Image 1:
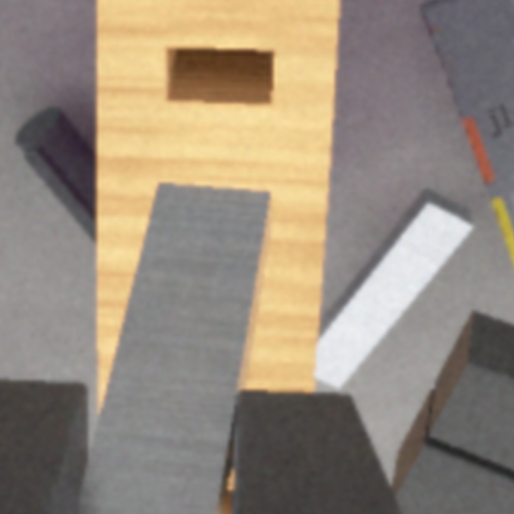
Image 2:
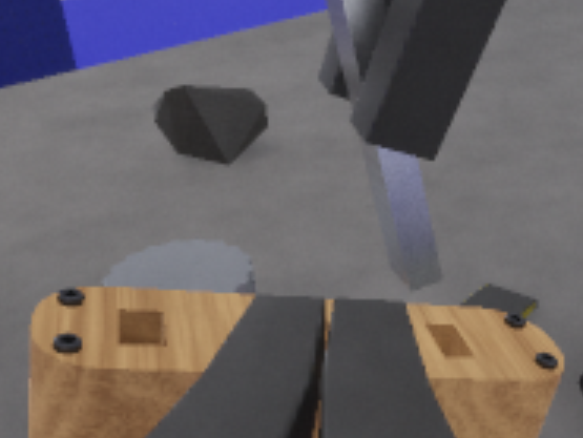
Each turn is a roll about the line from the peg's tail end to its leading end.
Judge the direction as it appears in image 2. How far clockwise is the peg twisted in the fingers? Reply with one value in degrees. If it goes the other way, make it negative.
-3
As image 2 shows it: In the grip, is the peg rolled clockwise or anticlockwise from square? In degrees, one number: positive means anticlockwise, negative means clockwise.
+3
